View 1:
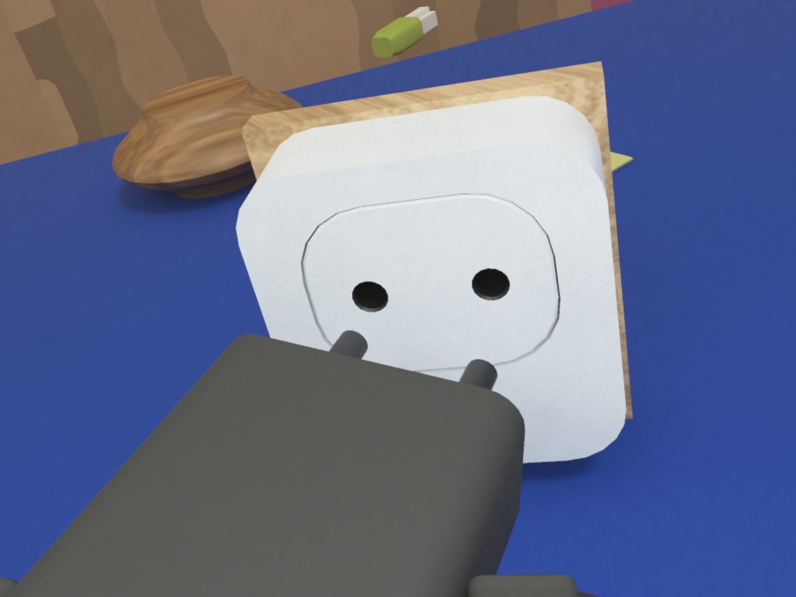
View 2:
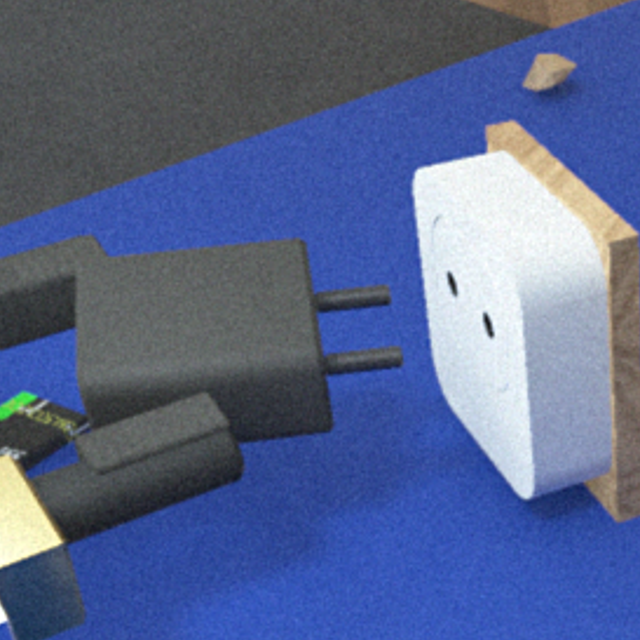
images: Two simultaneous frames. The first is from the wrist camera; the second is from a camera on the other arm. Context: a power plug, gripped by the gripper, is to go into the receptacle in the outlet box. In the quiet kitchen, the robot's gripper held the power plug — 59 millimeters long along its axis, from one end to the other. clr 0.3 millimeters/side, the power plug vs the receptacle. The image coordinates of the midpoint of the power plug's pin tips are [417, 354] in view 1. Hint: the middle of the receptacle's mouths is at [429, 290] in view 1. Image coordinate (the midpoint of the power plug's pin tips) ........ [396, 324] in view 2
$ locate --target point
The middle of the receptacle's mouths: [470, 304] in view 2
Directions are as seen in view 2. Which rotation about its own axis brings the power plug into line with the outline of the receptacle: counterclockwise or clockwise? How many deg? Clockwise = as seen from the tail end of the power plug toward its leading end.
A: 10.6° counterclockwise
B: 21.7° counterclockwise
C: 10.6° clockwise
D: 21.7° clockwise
A
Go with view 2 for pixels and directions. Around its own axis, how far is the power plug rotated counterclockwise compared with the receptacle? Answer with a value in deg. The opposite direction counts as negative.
-10.6
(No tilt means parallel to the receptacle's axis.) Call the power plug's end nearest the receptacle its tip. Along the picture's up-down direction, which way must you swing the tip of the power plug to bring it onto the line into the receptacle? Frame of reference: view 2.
Upward
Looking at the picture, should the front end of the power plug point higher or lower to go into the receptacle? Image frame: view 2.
higher
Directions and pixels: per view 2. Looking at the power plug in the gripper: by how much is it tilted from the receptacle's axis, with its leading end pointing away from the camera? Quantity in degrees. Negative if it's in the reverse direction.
-11.9
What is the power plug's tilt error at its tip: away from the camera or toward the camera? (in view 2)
The tip is off by 11.9° toward the camera.
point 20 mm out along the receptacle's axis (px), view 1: [413, 370]
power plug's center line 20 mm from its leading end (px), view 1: [359, 452]
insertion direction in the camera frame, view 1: [0.14, -0.55, 0.83]
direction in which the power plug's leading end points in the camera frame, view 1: [0.37, -0.54, 0.75]
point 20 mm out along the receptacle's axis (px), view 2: [377, 328]
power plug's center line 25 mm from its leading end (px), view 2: [269, 339]
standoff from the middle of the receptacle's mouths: 16.0 mm
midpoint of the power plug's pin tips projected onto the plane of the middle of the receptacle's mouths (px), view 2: [470, 305]
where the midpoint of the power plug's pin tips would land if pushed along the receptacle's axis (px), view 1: [429, 292]
